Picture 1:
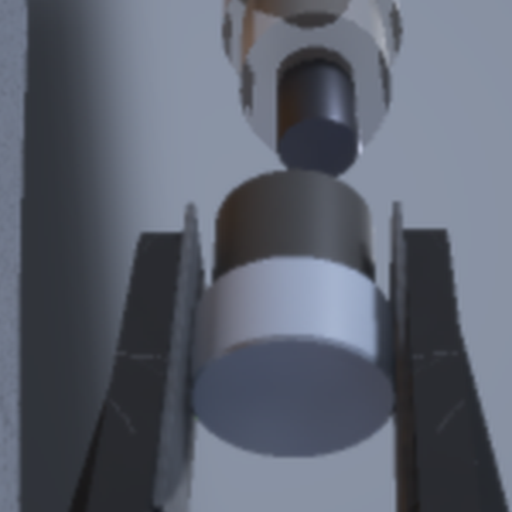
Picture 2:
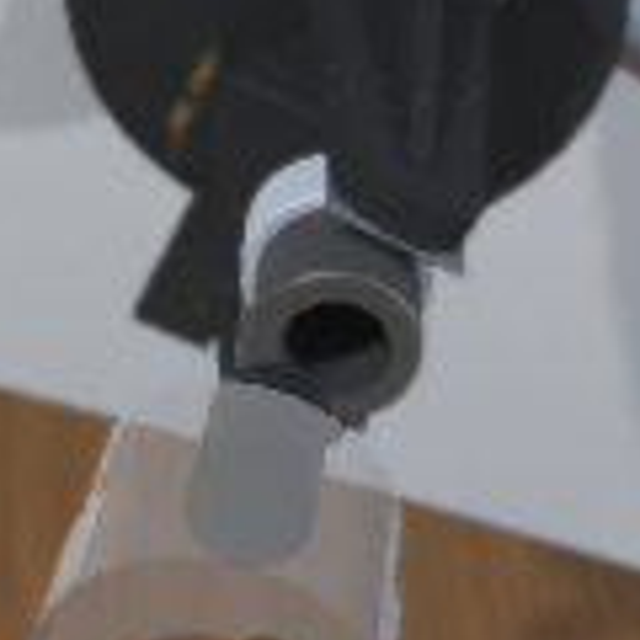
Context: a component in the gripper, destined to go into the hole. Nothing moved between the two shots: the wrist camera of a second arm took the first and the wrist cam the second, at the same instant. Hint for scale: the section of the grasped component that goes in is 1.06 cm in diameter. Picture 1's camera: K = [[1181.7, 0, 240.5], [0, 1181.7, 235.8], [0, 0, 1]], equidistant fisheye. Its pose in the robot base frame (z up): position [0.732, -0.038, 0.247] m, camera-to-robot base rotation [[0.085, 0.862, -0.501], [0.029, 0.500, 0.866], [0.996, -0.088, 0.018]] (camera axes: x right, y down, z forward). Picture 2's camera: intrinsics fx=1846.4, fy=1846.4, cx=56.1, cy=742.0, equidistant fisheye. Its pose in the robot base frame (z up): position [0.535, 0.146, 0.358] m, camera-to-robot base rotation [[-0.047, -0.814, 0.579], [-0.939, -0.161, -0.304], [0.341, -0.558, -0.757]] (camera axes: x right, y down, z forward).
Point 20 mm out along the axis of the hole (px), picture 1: (294, 106)
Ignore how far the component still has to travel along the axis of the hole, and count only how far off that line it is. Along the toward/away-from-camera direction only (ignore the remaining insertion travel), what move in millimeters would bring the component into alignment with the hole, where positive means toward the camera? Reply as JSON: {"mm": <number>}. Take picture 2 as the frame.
{"mm": -5.5}
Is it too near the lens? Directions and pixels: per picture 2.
Yes
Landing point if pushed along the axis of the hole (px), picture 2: (281, 297)
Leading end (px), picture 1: (318, 149)
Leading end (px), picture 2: (272, 410)
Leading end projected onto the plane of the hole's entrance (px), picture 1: (320, 268)
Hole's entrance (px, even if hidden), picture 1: (294, 224)
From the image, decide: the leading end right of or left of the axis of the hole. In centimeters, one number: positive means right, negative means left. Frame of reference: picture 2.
-0.55
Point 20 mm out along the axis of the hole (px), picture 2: (331, 466)
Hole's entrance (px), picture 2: (335, 349)
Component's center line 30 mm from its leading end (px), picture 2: (222, 625)
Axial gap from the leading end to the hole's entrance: 2.01 cm
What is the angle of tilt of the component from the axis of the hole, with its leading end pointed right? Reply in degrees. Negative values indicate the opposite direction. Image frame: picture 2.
+4
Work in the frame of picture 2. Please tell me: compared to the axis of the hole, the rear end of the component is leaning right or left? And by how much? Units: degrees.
Left, 4°
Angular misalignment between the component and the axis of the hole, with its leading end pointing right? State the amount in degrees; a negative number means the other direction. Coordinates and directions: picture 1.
+1
